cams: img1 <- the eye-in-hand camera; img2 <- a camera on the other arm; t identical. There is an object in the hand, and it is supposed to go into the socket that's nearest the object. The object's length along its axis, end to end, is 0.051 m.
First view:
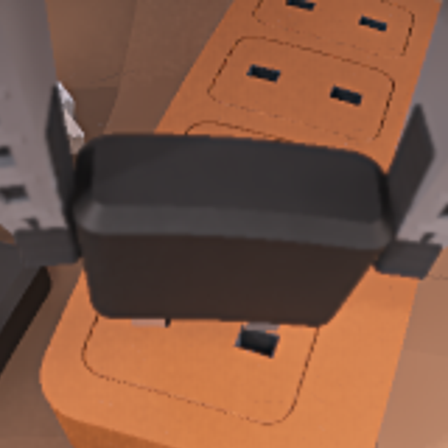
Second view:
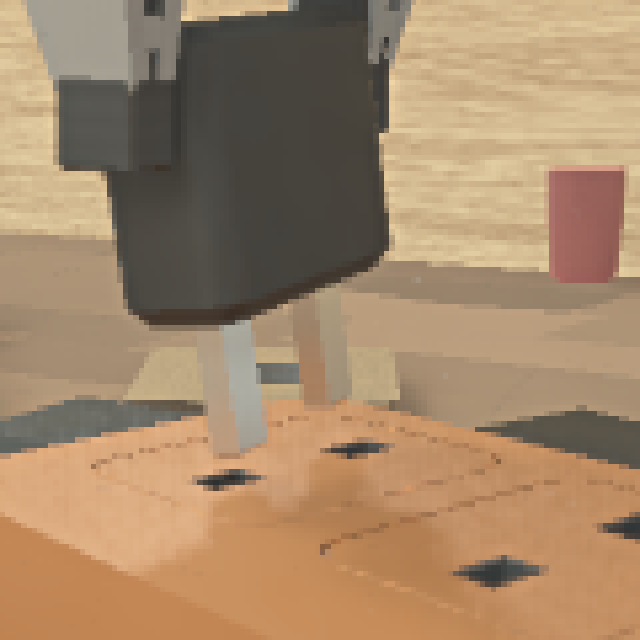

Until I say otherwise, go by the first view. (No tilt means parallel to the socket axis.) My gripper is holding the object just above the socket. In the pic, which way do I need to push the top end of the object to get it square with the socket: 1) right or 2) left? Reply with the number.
2

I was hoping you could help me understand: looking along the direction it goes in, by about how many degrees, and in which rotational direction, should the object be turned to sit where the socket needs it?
18° clockwise

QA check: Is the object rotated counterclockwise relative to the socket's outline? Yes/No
Yes

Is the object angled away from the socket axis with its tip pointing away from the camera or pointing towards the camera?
Away
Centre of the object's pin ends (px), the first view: (205, 319)
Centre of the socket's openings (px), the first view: (205, 325)
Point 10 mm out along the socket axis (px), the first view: (207, 301)
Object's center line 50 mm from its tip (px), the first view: (238, 176)
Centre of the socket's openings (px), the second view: (294, 463)
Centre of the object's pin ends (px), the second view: (286, 425)
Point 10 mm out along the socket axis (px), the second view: (294, 386)
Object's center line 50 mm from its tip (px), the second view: (231, 26)
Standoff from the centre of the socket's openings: 4.7 mm
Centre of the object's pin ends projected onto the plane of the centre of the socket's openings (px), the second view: (287, 461)
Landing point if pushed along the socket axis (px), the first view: (204, 330)
